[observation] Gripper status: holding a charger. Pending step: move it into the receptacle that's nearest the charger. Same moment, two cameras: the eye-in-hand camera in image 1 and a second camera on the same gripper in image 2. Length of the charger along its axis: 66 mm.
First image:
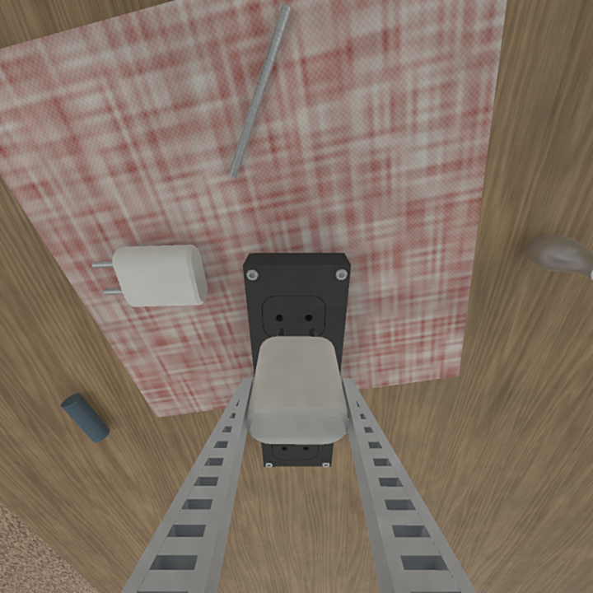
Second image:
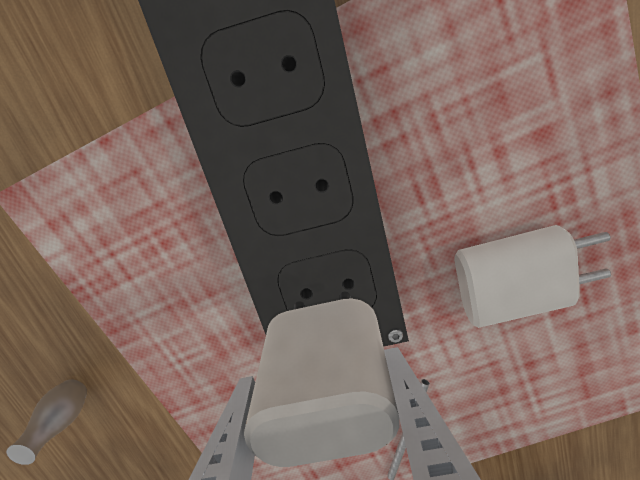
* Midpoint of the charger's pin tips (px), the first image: [297, 331]
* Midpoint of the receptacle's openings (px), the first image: [293, 318]
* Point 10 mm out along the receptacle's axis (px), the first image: [293, 326]
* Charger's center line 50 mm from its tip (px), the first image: [297, 396]
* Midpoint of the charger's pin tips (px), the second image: [322, 300]
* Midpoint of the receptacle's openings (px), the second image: [327, 289]
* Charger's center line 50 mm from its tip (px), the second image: [321, 390]
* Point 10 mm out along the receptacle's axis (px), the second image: [327, 300]
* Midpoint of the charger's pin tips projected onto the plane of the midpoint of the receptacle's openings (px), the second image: [322, 286]
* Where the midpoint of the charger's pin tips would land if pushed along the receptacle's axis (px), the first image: [296, 320]

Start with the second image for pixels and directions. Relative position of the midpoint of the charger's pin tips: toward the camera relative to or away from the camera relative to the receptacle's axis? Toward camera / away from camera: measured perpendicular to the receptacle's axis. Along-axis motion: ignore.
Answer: Toward

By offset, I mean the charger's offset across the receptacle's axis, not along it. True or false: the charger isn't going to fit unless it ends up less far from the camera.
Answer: False

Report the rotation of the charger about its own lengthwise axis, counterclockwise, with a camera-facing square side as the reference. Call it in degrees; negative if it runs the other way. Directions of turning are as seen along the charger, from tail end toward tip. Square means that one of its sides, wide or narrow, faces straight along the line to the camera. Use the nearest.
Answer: 14

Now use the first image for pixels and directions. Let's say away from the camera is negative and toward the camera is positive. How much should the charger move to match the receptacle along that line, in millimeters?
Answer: +1.8 mm
